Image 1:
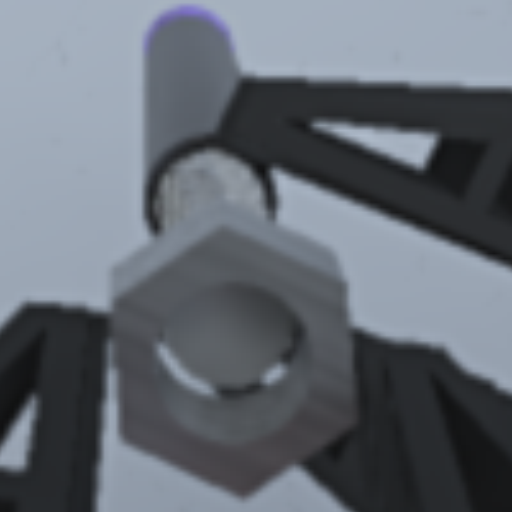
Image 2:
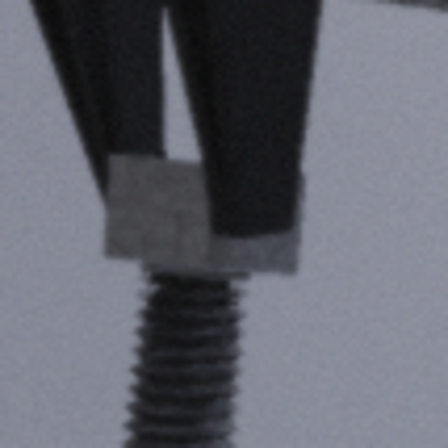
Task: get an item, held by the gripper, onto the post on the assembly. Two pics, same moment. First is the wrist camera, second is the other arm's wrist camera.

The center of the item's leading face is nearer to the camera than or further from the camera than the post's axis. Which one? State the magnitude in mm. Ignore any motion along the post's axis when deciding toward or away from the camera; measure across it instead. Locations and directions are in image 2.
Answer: 0.0 mm
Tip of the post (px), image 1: (227, 321)
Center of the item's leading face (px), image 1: (227, 322)
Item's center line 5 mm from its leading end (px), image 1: (231, 345)
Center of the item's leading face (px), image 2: (195, 264)
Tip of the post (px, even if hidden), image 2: (195, 266)
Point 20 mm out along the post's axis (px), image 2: (217, 32)
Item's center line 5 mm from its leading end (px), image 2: (201, 206)
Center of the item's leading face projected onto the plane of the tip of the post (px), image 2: (195, 266)
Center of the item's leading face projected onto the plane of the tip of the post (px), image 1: (227, 321)
